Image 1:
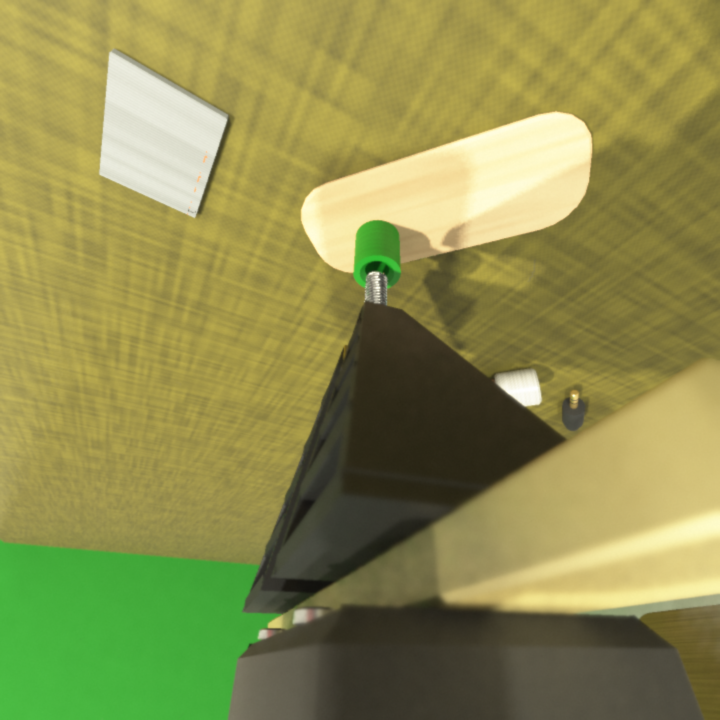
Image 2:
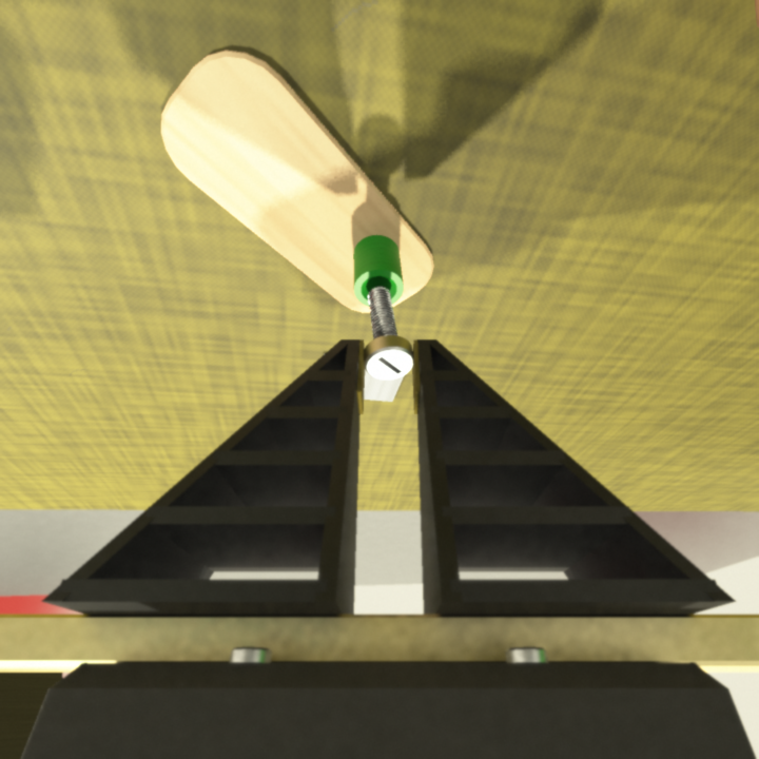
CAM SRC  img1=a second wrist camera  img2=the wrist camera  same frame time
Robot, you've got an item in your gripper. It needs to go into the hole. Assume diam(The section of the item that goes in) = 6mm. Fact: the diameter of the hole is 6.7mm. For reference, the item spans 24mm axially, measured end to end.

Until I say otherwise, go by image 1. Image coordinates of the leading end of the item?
(376, 278)

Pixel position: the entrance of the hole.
(376, 273)

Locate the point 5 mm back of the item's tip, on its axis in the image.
(376, 292)

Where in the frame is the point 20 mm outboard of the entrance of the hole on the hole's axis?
(376, 331)

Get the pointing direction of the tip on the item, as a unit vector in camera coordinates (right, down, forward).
[0.04, -0.85, 0.53]

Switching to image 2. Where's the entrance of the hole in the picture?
(378, 289)

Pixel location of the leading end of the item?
(379, 295)

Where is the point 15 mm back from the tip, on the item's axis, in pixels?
(385, 337)

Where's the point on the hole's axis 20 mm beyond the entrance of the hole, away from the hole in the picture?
(383, 347)

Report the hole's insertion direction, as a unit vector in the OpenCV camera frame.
[-0.06, -0.79, 0.61]

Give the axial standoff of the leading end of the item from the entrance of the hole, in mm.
2.0

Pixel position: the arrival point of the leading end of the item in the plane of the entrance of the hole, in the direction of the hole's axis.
(378, 290)

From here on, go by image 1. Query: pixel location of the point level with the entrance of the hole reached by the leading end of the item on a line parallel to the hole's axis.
(376, 273)

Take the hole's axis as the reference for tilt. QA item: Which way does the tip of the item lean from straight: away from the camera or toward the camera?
The tip leans 3° toward the camera.

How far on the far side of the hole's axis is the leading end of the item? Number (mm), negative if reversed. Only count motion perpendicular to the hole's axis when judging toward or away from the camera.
-0.1

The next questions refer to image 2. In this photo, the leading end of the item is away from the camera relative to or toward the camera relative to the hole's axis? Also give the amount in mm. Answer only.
0.1 mm away
